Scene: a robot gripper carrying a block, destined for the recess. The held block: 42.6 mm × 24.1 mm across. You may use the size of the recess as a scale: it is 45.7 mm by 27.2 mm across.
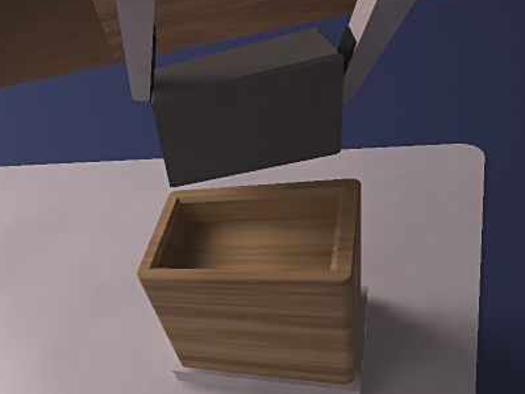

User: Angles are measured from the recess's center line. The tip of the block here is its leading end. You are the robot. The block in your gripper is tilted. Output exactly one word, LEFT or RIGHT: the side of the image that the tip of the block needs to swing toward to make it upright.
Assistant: RIGHT
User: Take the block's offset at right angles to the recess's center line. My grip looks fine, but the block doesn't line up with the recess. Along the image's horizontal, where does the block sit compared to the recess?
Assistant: To the right of it.
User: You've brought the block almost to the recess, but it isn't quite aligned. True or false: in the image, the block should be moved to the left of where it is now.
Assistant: True
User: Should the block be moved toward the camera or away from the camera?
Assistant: toward the camera
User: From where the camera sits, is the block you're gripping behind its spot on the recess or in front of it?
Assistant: Behind
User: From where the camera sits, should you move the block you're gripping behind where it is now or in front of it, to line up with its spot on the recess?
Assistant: In front
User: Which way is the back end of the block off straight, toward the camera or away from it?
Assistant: Away from the camera, by 8°.
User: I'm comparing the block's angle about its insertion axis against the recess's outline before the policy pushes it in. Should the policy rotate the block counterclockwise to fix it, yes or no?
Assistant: No.
